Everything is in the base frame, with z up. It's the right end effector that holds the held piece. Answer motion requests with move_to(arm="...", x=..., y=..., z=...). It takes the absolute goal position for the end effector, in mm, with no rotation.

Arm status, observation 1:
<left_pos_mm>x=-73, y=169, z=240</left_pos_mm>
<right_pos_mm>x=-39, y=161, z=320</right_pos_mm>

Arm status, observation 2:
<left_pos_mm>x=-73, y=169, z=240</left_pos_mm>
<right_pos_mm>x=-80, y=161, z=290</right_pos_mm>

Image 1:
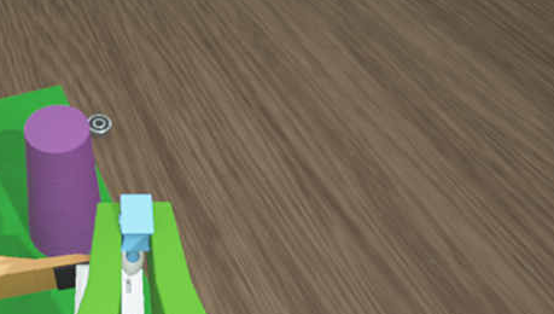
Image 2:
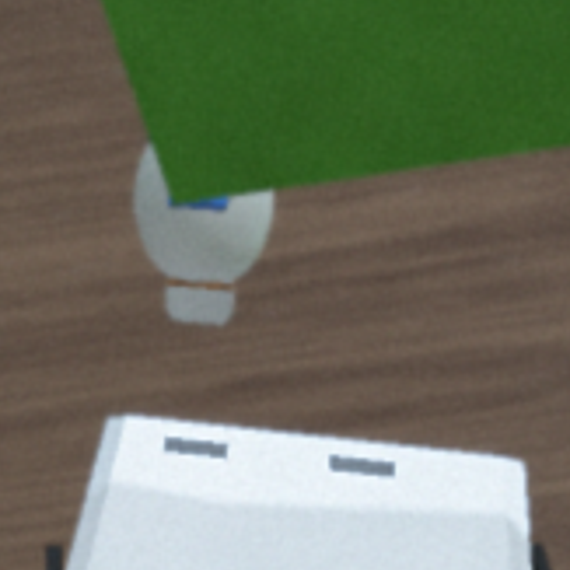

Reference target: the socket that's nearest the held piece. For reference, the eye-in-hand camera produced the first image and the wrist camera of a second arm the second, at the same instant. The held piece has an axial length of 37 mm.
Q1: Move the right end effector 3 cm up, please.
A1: move_to(arm="right", x=-80, y=161, z=320)
